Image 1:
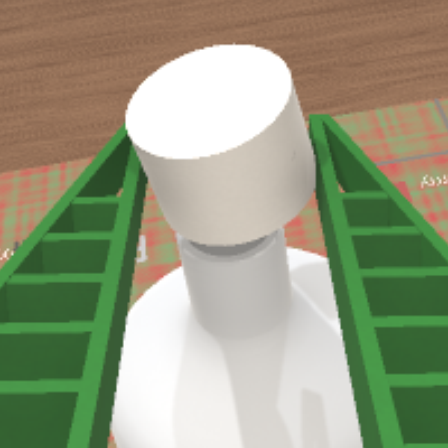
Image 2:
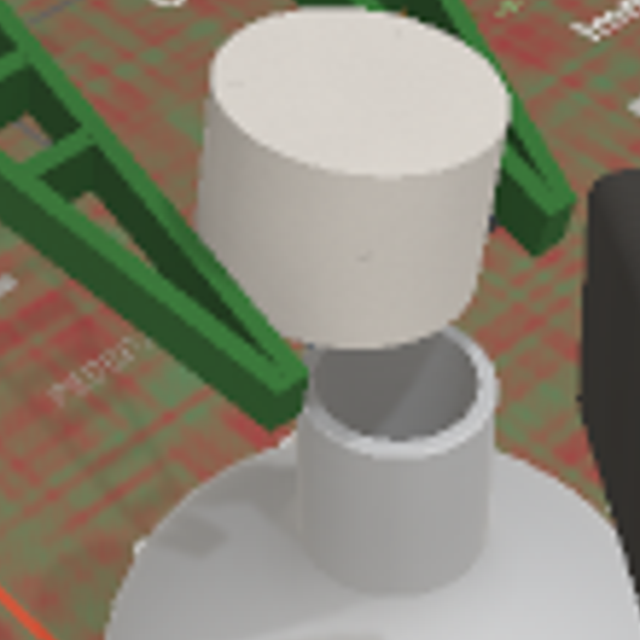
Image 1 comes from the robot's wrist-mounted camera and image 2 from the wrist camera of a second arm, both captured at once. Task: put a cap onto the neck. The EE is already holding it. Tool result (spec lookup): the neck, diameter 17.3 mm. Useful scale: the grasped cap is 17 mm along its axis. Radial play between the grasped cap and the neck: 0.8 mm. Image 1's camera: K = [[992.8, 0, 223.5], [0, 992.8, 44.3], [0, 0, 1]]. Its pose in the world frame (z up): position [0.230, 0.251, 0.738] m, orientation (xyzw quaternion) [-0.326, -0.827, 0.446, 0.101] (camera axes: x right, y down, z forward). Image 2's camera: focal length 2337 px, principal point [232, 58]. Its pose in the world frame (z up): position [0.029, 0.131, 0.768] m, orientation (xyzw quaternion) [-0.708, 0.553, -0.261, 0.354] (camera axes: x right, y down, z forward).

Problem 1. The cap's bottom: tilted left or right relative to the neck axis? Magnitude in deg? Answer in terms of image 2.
6° left
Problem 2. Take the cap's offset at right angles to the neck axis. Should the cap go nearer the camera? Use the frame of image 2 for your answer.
Yes
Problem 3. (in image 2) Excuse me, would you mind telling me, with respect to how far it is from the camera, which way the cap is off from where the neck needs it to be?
Too far from the camera
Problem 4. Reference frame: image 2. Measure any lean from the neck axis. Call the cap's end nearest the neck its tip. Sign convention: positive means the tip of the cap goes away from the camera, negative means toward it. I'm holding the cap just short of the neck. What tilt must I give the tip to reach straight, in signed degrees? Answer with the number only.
5
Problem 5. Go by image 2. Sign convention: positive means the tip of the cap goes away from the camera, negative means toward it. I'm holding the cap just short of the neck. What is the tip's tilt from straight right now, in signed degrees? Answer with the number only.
-5
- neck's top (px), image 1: [228, 222]
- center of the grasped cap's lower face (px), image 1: [239, 185]
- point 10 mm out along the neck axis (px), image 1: [220, 177]
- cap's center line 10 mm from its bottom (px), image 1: [221, 135]
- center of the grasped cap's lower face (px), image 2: [334, 258]
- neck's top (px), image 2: [396, 380]
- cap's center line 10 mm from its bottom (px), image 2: [349, 160]
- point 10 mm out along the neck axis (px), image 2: [398, 295]
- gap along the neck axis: 12.5 mm
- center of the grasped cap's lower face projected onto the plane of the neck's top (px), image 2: [334, 364]
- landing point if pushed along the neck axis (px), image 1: [248, 243]
